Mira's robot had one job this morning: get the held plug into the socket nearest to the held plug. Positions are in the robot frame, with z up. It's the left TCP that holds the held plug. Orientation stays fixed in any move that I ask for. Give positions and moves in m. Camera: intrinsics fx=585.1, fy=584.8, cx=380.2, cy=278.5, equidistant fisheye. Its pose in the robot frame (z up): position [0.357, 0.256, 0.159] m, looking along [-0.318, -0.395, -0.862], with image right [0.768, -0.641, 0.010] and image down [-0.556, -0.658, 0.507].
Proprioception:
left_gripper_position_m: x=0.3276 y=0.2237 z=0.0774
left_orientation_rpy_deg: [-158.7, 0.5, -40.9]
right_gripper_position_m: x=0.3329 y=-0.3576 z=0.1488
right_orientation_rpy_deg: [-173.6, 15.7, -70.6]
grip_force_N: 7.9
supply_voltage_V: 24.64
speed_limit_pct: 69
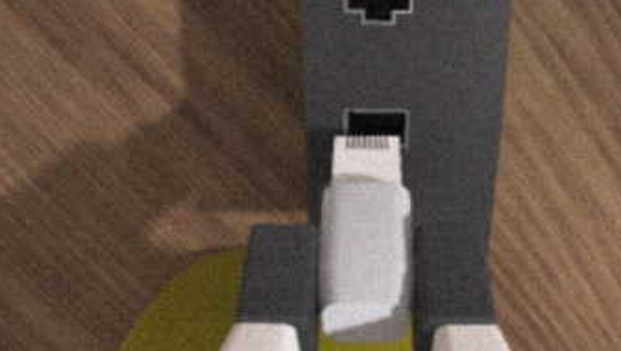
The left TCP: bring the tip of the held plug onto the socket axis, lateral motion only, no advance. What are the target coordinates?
x=0.3303 y=0.2242 z=0.0774
